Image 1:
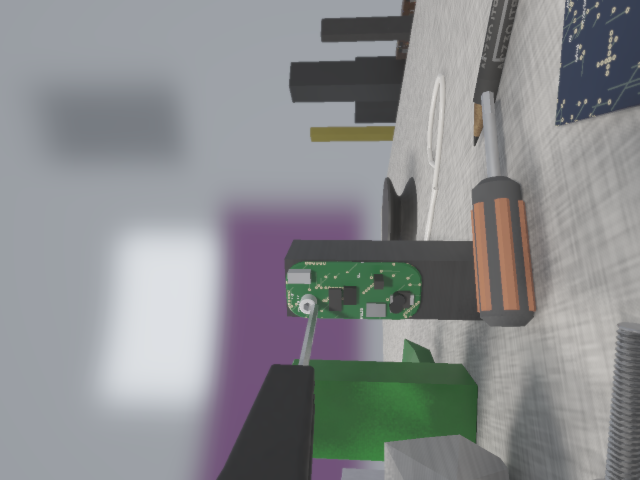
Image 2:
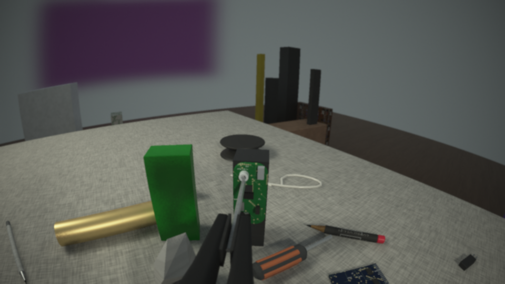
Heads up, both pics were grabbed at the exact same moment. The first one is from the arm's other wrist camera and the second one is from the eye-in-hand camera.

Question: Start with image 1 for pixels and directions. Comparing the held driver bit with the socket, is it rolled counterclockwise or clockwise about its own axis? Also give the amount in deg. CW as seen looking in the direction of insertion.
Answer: Unclear from this view: somewhere between 6° clockwise and 27° counterclockwise. I'd look again from closer, or from another side.

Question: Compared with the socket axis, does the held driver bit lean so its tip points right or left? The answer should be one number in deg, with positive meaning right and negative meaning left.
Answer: 0

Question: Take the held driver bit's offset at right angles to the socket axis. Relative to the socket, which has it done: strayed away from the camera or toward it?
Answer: toward
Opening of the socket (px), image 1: [307, 306]
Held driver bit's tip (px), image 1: [315, 306]
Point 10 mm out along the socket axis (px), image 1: [305, 318]
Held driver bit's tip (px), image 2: [243, 181]
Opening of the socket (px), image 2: [243, 177]
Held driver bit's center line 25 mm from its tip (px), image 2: [240, 198]
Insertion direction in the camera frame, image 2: [0.07, -0.31, 0.95]
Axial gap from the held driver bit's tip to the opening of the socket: 0.1 mm
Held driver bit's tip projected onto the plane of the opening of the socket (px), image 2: [243, 181]
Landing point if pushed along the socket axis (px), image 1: [315, 306]
